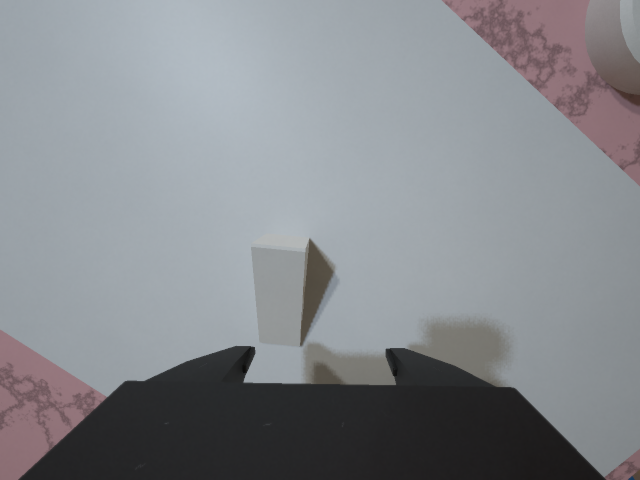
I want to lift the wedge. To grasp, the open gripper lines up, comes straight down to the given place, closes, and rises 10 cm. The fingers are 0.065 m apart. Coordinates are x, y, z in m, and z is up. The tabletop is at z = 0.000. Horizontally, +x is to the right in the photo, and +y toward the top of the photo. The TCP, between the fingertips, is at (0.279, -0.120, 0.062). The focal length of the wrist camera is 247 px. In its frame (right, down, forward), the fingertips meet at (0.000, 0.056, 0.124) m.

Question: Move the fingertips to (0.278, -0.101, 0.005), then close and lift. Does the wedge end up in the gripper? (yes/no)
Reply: no

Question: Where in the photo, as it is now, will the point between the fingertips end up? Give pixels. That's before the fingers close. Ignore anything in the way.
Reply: (319, 278)

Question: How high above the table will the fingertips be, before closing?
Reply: 0.005 m
